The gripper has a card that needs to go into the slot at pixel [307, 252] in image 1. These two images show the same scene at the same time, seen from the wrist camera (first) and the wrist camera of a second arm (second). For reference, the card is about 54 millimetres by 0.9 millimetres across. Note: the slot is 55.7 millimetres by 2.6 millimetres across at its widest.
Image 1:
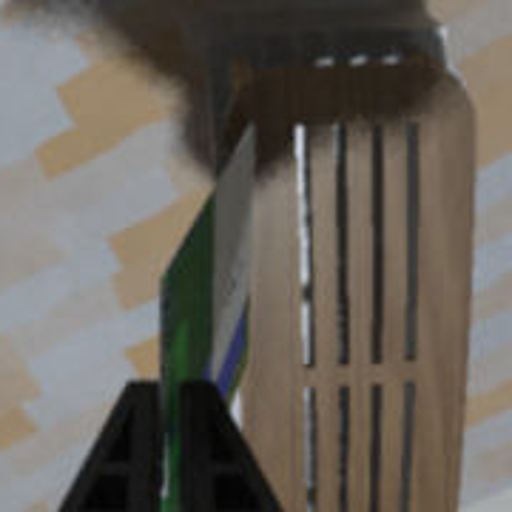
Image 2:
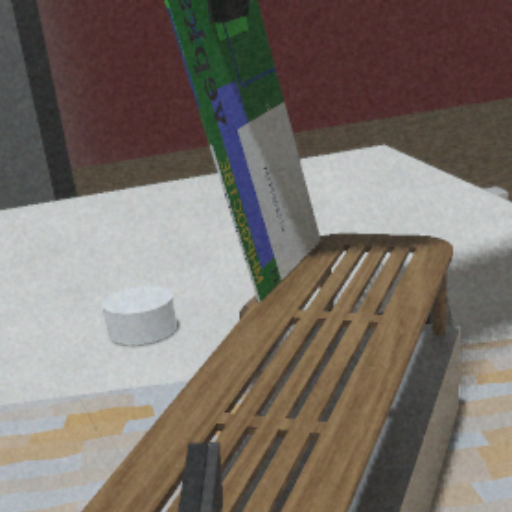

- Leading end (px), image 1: (249, 245)
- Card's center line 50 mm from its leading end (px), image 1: (207, 347)
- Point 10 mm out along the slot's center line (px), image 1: (312, 269)
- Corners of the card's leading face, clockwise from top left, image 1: (250, 129), (255, 129), (248, 353), (244, 352)
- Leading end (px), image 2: (291, 269)
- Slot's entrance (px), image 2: (326, 275)
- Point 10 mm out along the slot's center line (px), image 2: (324, 245)
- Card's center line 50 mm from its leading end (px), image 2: (247, 113)
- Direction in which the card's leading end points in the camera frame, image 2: [0.26, 0.85, 0.45]
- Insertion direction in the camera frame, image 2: [0.07, 0.85, 0.53]
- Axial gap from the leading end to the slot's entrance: 0.4 mm
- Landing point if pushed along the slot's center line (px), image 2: (292, 270)
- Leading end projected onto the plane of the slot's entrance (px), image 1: (249, 244)
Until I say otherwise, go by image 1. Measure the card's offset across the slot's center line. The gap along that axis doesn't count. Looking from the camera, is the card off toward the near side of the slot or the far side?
Near side
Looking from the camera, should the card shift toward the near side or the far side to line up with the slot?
Far side
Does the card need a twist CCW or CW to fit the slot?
It needs a 4° twist CCW.
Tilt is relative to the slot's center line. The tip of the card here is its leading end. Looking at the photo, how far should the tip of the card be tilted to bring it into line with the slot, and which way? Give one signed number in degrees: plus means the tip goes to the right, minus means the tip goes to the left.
-12°
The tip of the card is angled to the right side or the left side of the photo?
It is angled to the right side.
